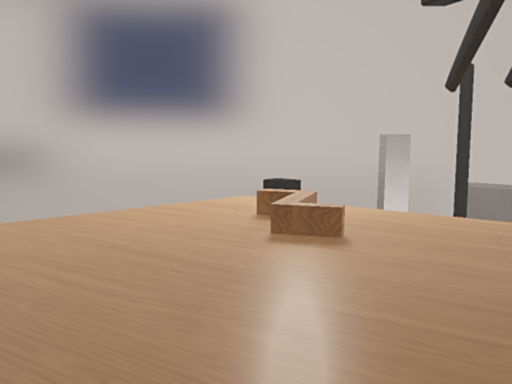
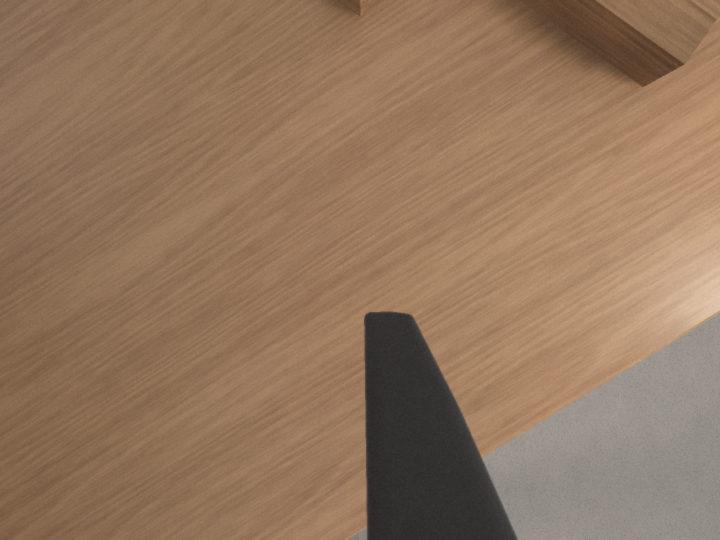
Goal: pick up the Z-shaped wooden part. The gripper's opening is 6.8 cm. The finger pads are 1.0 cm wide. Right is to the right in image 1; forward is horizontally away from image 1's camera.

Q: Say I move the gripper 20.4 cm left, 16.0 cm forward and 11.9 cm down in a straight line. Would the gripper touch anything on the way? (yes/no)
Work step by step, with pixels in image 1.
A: Path of the gripper's tip: (477, 87) to (243, 199)
Height above the table: 12.9 cm to 1.1 cm
After 24.4 cm, a finger hits the Z-shaped wooden part at (286, 191).
Answer: yes
